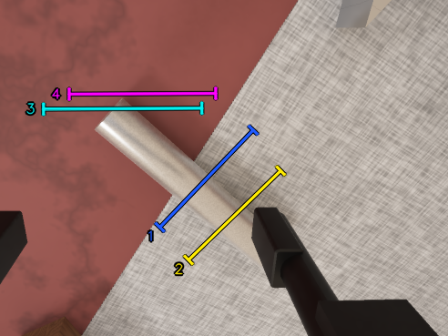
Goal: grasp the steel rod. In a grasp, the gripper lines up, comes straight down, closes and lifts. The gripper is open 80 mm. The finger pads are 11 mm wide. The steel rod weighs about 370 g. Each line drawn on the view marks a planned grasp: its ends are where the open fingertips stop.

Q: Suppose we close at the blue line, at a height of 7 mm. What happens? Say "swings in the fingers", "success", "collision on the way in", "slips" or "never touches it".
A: success
